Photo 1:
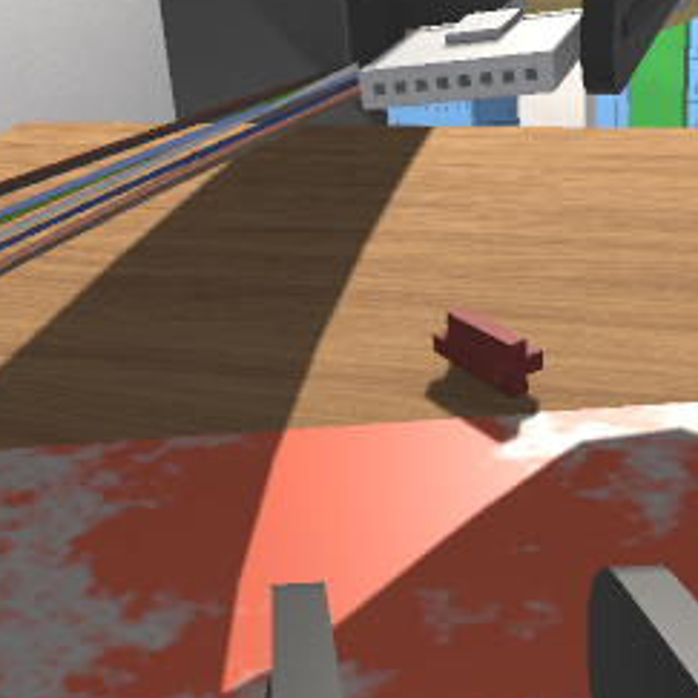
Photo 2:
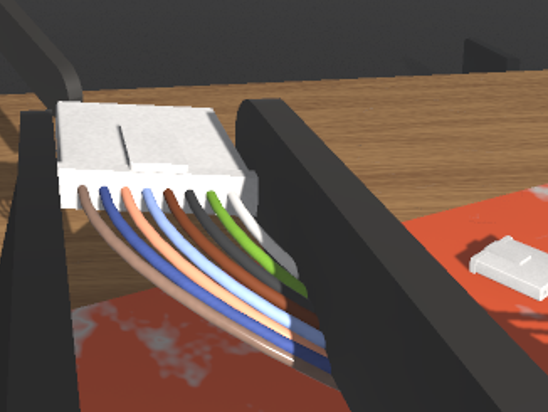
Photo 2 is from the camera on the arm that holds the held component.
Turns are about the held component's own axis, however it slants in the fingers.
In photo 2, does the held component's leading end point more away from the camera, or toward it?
away

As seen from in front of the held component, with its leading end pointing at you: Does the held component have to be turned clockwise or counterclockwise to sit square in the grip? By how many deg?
clockwise, 6°

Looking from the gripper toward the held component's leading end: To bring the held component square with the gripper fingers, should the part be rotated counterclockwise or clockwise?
counterclockwise

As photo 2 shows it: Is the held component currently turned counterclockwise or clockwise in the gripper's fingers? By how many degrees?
clockwise, 6°
